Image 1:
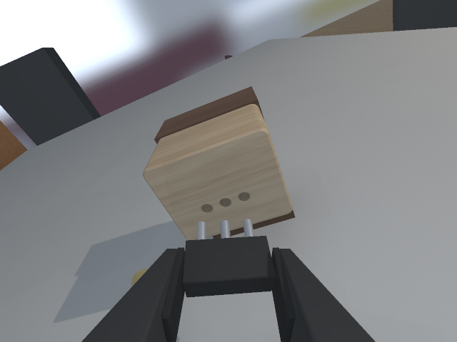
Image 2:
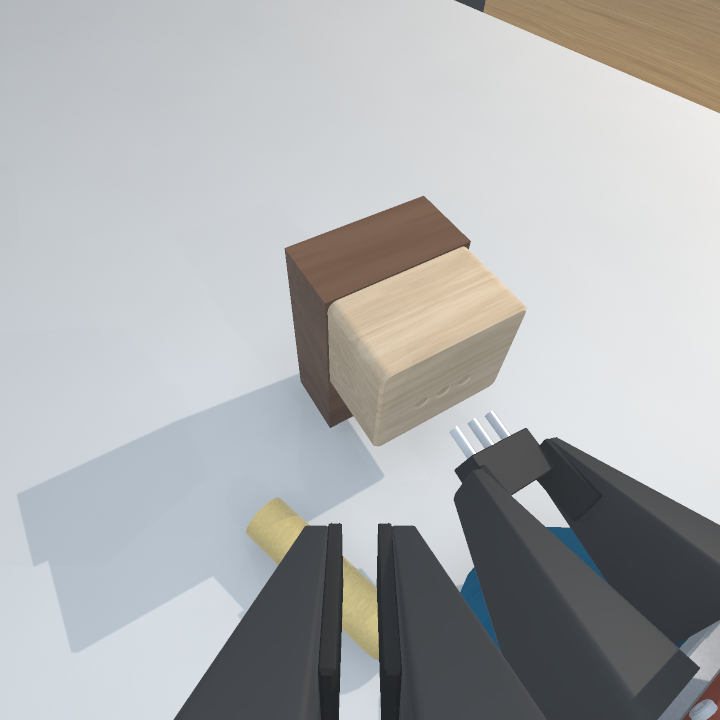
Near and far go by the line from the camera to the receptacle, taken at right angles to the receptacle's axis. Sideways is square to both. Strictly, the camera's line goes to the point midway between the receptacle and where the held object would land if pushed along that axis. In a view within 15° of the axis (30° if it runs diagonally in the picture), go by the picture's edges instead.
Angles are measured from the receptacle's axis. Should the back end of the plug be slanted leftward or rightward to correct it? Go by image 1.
It should be slanted leftward.
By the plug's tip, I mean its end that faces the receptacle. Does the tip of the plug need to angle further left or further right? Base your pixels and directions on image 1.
Further right
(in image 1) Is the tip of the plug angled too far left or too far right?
Too far left
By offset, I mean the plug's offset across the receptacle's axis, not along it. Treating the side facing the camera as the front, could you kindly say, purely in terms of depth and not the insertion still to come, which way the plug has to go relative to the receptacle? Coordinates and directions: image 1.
Toward the back
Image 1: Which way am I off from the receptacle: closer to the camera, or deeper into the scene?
Closer to the camera.
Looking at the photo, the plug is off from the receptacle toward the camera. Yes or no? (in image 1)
Yes
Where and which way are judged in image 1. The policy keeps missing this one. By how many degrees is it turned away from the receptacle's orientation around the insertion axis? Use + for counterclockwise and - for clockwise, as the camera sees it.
-21.0°
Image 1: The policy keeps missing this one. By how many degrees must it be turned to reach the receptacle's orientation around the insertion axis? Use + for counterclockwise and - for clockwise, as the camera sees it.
21.0°
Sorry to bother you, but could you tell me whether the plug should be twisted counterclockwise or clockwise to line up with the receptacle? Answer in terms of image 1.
Counterclockwise
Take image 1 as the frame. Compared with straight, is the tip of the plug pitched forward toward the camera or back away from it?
The tip is pitched forward toward the camera.
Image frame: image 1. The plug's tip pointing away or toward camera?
toward
